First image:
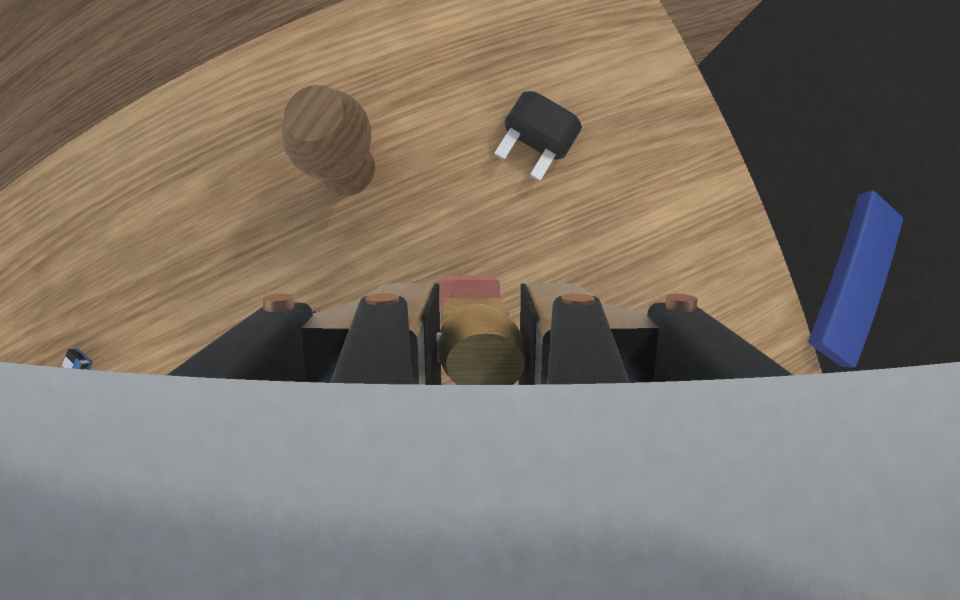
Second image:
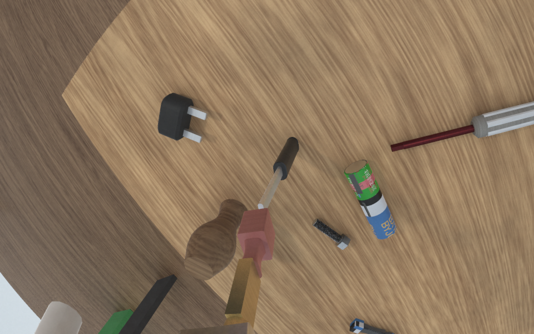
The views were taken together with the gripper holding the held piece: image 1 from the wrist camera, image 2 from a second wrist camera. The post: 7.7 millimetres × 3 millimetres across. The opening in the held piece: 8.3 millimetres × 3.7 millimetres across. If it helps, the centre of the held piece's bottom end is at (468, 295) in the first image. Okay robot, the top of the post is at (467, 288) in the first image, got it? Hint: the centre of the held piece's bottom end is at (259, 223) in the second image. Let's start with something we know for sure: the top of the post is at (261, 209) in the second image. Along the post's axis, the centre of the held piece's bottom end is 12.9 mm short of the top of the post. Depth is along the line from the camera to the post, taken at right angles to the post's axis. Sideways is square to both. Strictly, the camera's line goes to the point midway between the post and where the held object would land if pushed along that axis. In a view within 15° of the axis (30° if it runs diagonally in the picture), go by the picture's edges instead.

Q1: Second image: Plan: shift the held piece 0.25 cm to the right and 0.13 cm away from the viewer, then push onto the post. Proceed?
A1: No. That move goes the wrong way. Swing the held piece's rear end 8 degrees to the left and 4 degrees away from the viewer, pivoting on its leading end. Turn it 4 degrees clockwise, as seen from its rear end. Move the held piece 0.25 cm to the left and 0.13 cm away from the viewer. Then guide it straight on.

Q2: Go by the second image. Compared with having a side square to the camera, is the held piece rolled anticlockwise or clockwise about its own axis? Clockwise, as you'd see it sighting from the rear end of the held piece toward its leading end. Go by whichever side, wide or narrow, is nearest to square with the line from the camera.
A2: Anticlockwise
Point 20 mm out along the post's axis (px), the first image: (470, 284)
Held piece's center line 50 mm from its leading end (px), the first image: (473, 317)
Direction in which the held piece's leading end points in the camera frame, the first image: [-0.05, -0.11, 0.99]
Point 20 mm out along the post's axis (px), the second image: (250, 231)
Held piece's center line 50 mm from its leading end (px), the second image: (244, 297)
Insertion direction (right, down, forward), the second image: [0.25, -0.42, 0.88]
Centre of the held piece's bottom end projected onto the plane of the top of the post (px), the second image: (266, 209)
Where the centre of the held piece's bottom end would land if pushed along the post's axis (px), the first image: (466, 296)

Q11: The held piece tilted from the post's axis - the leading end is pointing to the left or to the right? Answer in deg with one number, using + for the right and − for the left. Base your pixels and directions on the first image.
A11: 1
